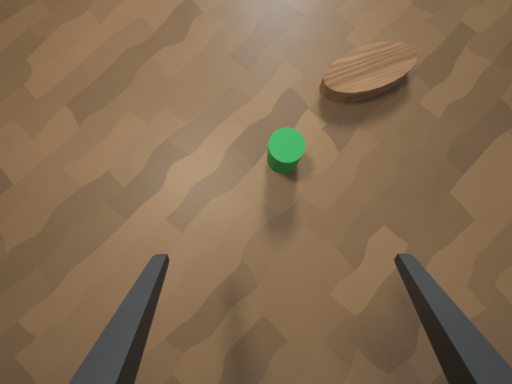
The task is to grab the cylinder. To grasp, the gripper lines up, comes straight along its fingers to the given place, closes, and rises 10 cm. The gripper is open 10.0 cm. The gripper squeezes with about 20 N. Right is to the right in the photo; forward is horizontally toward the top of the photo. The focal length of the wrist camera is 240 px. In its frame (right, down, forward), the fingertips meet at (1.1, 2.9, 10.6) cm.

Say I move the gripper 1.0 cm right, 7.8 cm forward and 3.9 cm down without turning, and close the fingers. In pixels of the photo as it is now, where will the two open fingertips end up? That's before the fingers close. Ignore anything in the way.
(212, 130) and (365, 129)

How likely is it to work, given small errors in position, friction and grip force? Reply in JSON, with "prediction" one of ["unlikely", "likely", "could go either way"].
{"prediction": "unlikely"}

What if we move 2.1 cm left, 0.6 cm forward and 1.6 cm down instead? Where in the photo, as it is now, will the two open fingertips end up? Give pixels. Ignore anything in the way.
(141, 242) and (335, 241)

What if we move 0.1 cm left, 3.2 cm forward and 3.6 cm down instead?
(192, 198) and (355, 198)

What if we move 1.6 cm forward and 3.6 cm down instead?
(192, 224) and (359, 224)

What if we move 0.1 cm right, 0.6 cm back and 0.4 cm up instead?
(166, 273) and (405, 273)
